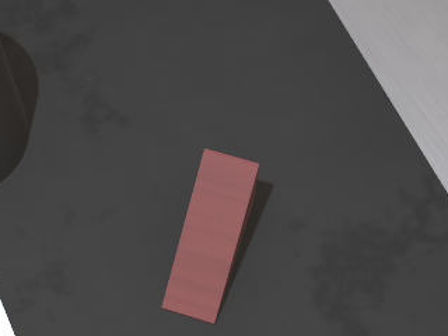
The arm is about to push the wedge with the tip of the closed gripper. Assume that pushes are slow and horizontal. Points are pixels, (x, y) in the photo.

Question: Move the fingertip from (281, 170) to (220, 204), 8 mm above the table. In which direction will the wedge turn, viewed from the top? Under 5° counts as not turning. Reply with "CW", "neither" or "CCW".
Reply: CCW
